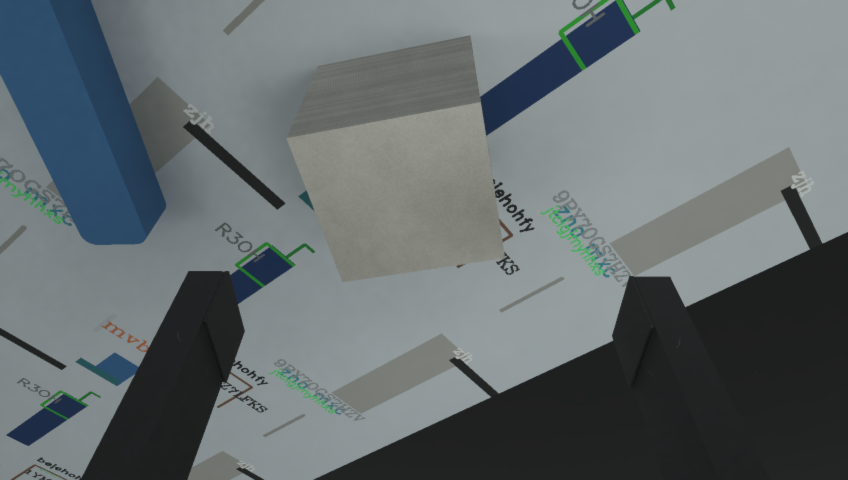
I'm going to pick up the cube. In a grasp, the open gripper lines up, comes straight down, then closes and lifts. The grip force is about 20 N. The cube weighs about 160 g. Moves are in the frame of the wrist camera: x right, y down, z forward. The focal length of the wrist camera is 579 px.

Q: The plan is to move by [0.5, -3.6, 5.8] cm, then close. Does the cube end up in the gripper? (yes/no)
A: yes

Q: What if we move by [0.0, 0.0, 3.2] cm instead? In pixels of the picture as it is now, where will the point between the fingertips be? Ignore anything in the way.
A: [427, 292]

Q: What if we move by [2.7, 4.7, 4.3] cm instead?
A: [511, 436]

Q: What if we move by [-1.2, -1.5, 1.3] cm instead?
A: [382, 241]

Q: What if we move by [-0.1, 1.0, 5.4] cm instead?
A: [425, 314]

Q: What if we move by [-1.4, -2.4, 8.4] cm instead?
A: [391, 219]

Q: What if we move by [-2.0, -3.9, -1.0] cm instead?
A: [339, 138]

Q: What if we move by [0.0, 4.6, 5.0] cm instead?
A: [427, 428]
